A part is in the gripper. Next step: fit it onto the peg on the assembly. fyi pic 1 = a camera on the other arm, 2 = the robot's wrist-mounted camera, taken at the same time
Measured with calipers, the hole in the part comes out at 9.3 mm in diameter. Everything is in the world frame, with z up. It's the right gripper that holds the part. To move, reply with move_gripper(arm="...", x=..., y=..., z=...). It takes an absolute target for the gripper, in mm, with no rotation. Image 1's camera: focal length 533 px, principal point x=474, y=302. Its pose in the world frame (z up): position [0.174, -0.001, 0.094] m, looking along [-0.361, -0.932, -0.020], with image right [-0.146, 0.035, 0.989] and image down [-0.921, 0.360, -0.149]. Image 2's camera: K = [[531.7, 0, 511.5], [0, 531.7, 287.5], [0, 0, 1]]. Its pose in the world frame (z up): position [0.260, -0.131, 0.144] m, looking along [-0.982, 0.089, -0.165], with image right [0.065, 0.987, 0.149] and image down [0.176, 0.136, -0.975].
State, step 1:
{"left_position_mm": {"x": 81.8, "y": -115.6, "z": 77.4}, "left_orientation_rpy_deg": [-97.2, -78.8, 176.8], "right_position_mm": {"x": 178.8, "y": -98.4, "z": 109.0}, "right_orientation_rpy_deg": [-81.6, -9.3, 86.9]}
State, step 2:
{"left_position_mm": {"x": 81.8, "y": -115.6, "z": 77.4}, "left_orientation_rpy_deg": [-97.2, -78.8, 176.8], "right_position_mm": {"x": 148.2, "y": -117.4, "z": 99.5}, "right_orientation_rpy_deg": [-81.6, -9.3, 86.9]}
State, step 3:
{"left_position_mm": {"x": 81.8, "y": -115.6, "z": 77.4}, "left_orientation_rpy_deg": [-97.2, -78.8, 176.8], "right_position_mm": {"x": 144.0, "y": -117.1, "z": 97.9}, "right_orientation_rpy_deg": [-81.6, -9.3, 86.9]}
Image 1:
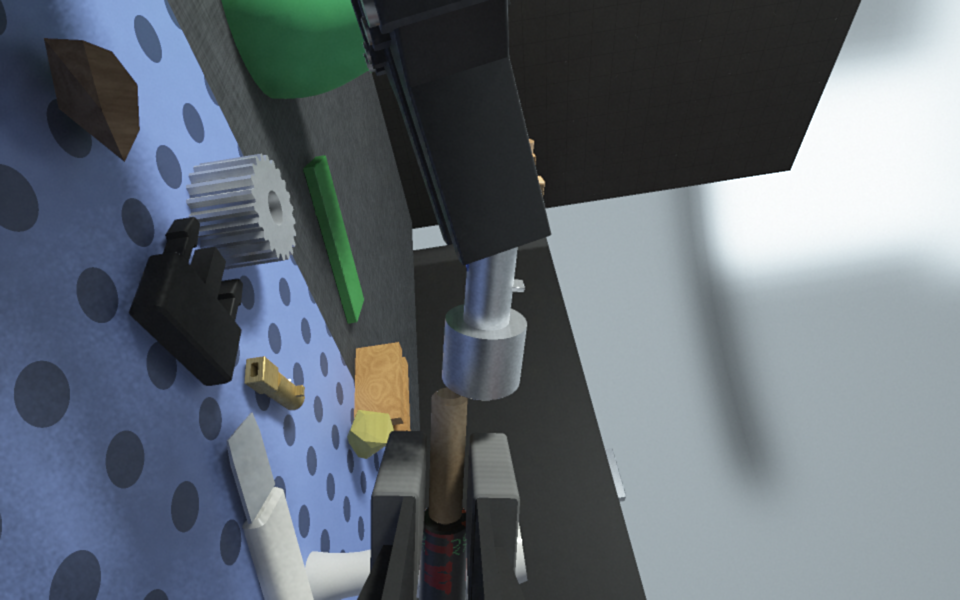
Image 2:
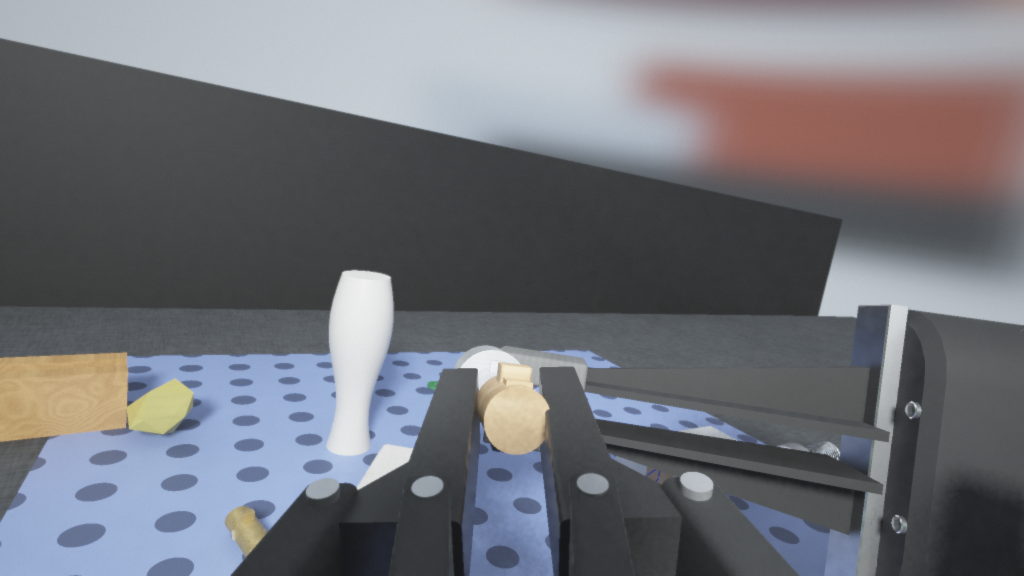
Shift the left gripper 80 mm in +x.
move_gripper(arm="left", x=161.8, y=-115.6, z=77.4)
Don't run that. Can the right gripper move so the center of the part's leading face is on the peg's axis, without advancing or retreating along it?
move_gripper(arm="right", x=146.0, y=-111.4, z=90.4)
